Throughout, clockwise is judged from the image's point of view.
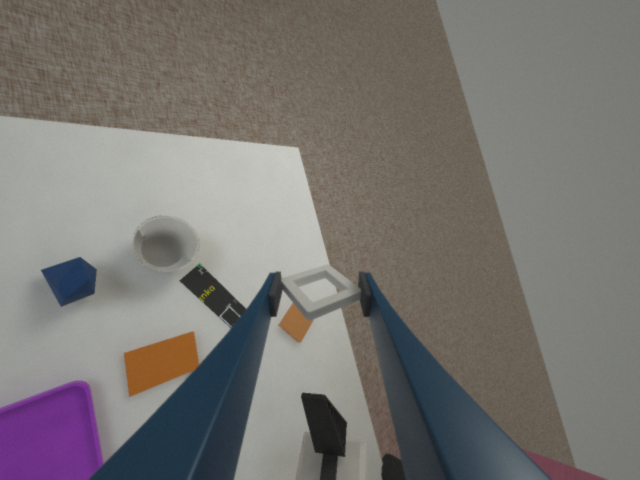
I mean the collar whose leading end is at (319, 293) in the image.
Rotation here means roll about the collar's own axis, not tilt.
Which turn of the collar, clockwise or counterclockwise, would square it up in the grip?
Clockwise
